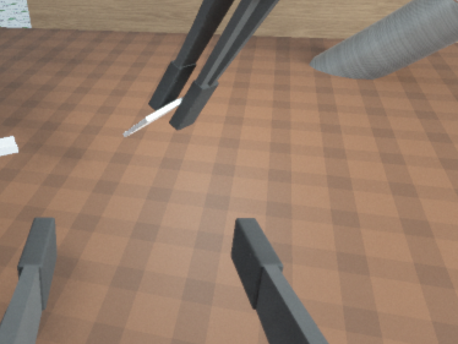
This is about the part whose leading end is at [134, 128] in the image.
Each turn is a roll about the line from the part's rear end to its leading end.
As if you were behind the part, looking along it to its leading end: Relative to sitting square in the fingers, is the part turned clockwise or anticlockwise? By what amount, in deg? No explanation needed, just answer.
anticlockwise, 24°
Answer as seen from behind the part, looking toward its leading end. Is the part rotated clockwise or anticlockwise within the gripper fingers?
anticlockwise
